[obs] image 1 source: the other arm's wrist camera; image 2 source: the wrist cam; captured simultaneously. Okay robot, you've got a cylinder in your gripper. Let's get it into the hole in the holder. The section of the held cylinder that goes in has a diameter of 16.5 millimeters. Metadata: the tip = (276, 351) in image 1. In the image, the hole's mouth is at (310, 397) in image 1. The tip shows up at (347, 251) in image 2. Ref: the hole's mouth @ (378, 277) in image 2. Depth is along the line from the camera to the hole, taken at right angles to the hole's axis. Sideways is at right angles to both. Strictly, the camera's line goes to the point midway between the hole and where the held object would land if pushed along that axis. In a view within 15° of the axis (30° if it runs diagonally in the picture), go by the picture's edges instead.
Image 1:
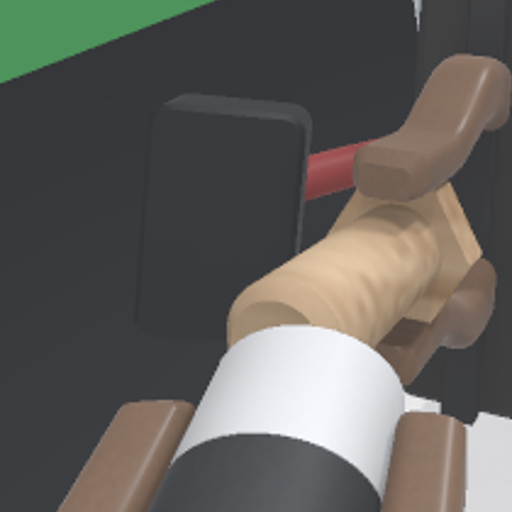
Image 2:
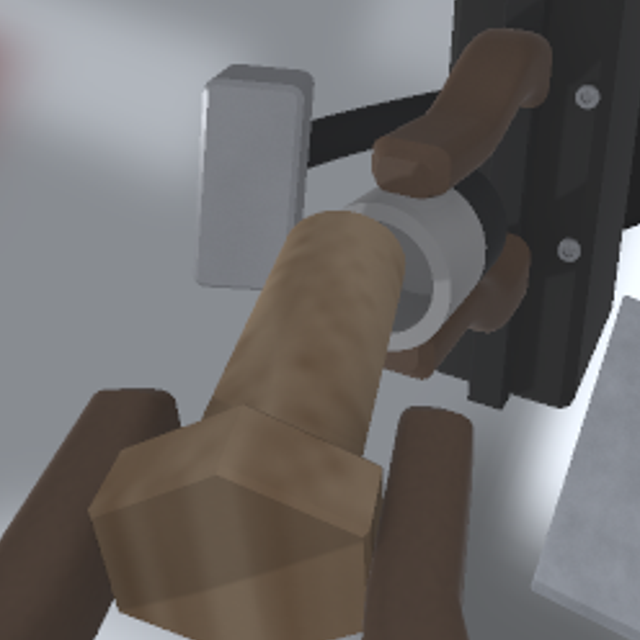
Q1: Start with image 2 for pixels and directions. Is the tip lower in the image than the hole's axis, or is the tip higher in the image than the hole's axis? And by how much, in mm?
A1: Higher, 5.5 mm
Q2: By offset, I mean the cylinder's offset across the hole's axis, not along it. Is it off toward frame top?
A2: Yes
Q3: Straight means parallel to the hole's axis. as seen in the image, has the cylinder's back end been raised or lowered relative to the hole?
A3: it's been lowered.
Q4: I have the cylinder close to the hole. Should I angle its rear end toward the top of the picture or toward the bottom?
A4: Top
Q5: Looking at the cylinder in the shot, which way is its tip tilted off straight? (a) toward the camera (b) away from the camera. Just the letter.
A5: b
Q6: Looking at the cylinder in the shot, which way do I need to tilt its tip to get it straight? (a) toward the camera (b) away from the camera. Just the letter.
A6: a
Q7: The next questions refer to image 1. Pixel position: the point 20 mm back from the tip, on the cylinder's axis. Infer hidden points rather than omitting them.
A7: (351, 288)
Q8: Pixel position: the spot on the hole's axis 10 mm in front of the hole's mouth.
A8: (330, 334)
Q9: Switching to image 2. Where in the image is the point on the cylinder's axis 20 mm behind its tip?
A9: (308, 365)
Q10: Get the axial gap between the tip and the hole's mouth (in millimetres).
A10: 3.9 mm
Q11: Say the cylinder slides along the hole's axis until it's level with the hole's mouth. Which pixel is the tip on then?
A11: (362, 240)
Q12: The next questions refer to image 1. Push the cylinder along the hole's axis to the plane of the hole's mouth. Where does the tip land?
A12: (265, 376)
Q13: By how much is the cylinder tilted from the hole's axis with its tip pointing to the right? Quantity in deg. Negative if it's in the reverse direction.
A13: -19.3
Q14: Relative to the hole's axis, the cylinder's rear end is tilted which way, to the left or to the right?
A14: Right
